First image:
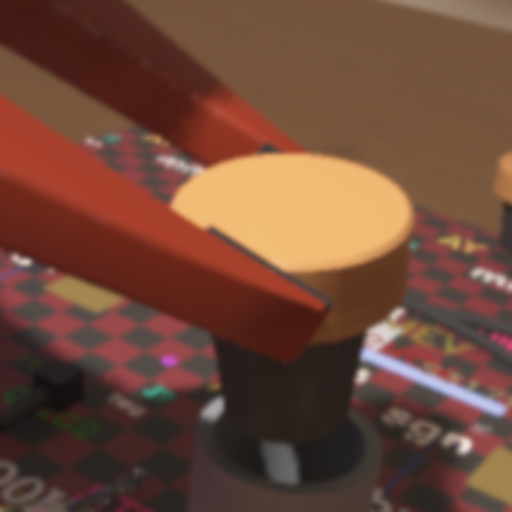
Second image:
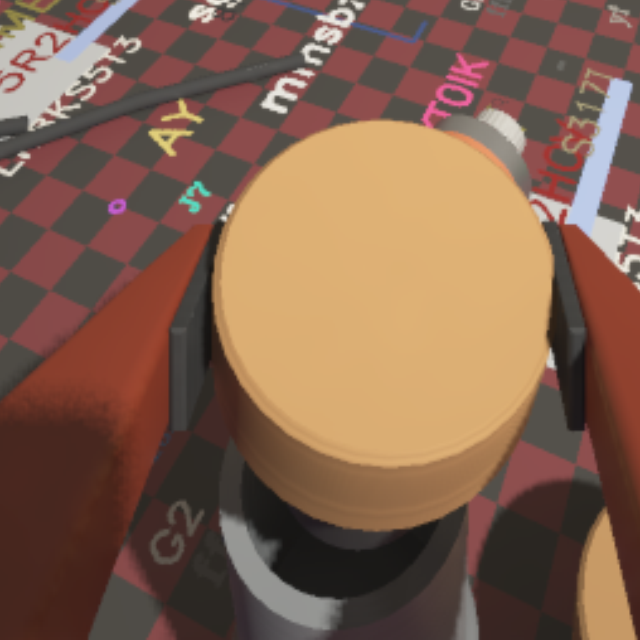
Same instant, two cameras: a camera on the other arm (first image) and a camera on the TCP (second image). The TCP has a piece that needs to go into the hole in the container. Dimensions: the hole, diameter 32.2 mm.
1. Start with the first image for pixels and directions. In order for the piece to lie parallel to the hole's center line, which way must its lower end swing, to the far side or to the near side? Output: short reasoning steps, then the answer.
If it were straight, the piece would be seen about 58° from end-on
It's seen about 52° from end-on
Its upper end leans 58 - 52 = 6° to the near side, so its lower end points to the far side
Final answer: near side
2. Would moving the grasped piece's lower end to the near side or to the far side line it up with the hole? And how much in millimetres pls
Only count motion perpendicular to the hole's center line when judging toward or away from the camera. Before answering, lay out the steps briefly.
The first image: lower end at [286, 402], hole at [290, 436]
The second image: lower end at [359, 442], hole at [345, 468]
Let g be the gap along the axis, d the offset away from the first image's camera, and s the offset to the right in the first image
s ≈ -1.7 mm
In the first image it looks 6.4 mm out along the axis: 0.83 g + 0.55 d = 6.4
In the second image it looks 2.4 mm across the axis (right is positive): -1.0 d + 0.05 s = 2.4
Solving: g = 9.4 mm, d = -2.5 mm
Final answer: 2.5 mm to the far side
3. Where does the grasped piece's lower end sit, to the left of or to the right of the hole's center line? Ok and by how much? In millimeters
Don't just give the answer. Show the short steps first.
Lower end at [286, 402], hole at [290, 436]
Gap along the axis ≈ 9.4 mm
Pushed straight in, it lands at [280, 441]
Its miss has a component of 8.4 px left
Scale that way ≈ 4.83 px/mm
Offset = 8.4 / 4.83 = 1.7 mm
Final answer: 1.7 mm left
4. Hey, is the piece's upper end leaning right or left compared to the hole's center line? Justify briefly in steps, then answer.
Lower end at [286, 402]
30 mm back along its center line: [290, 275]
If it were straight, that would be at [306, 268]
The difference has a component of 14.2 px left
At about 5.28 px/mm, that's 14.2 / 5.28 = 2.7 mm
Its upper end leans asin(2.7 / 30) = 5° that way, so its lower end points right
Final answer: left
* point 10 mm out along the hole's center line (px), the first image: [296, 395]
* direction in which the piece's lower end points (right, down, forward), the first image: [-0.03, 0.86, 0.51]
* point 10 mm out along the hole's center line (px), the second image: [343, 429]
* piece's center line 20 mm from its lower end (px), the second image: [371, 369]
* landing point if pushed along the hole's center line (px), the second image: [361, 479]
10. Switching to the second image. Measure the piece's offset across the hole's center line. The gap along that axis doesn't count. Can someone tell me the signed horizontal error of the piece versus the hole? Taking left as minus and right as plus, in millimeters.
+2.4 mm
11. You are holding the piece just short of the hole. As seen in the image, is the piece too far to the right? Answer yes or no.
Yes
